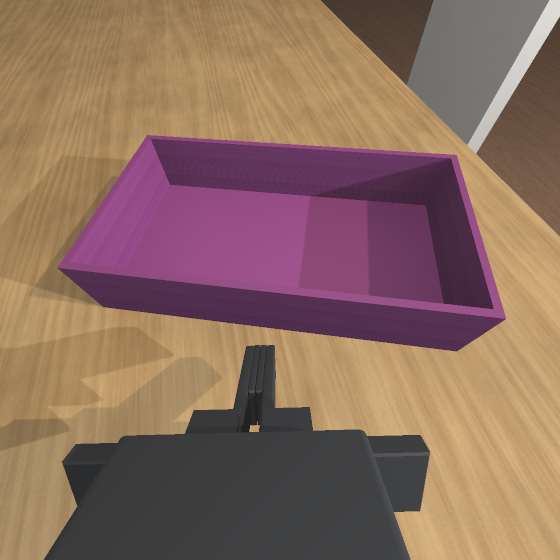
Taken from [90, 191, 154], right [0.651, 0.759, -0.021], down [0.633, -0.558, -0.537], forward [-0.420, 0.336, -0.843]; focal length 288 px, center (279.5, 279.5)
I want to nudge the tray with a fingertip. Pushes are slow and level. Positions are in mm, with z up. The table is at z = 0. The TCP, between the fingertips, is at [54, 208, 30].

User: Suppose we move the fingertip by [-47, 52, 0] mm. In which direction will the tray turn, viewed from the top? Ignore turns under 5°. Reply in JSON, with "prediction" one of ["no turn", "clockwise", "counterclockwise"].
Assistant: {"prediction": "no turn"}
